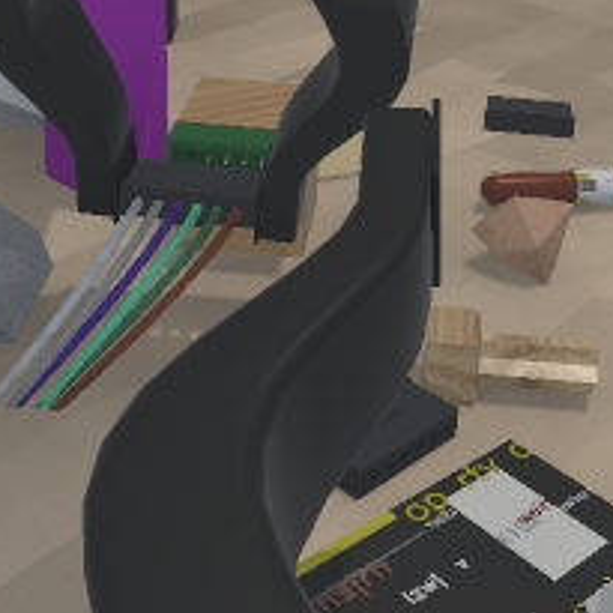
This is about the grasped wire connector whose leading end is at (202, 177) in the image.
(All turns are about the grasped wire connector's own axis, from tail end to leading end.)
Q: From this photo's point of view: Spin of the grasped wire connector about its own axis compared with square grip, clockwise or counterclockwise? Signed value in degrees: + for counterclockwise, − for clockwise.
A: 3

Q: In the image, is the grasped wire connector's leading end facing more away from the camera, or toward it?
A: away

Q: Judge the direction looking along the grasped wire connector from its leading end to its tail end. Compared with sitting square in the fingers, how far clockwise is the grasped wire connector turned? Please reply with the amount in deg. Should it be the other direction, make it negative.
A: 3
